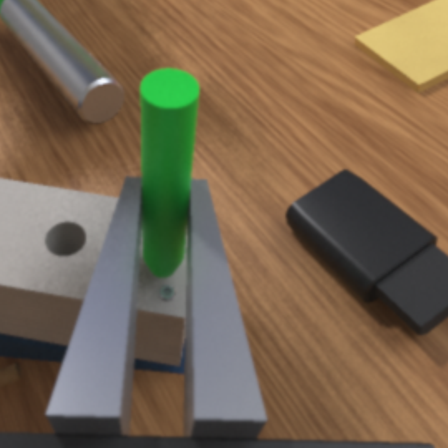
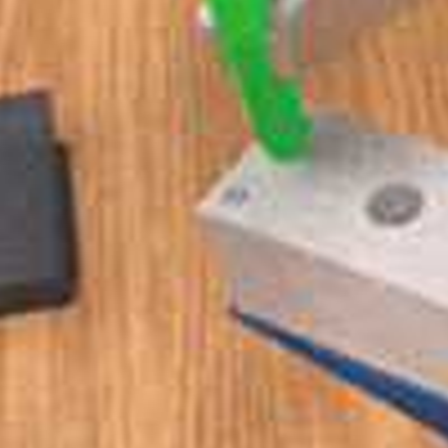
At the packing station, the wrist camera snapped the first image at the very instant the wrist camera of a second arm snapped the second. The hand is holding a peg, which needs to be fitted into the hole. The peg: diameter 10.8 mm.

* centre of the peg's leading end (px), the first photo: (163, 266)
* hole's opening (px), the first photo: (65, 238)
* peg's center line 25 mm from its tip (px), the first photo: (165, 210)
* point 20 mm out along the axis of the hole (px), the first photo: (57, 194)
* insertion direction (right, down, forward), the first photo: [-0.05, 0.66, 0.75]
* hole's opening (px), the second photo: (395, 205)
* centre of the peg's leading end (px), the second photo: (287, 151)
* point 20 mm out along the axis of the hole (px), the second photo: (374, 130)
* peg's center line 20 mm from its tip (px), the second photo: (263, 78)
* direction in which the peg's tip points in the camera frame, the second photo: [0.22, 0.48, 0.85]
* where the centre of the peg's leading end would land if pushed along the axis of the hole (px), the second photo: (287, 152)
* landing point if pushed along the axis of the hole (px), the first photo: (163, 266)
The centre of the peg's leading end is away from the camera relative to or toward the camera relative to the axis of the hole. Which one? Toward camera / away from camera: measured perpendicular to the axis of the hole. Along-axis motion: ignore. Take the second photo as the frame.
away
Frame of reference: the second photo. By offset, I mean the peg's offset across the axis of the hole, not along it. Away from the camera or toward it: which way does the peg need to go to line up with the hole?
toward
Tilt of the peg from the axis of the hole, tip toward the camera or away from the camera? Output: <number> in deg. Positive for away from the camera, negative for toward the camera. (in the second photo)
0
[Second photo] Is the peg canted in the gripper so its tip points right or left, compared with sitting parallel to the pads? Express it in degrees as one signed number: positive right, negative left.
0
